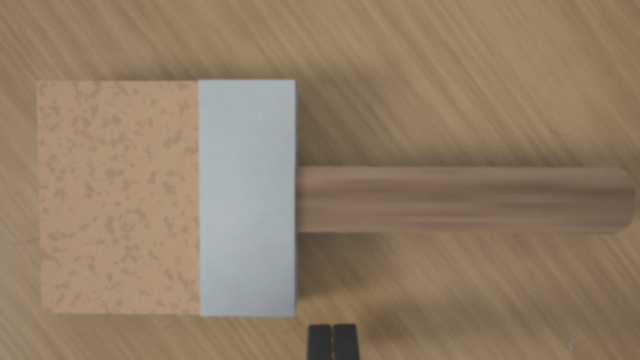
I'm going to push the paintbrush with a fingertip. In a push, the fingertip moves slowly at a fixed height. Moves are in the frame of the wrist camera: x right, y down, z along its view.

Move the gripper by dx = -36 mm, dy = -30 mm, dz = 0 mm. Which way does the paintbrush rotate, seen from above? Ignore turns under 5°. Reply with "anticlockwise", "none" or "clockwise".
clockwise
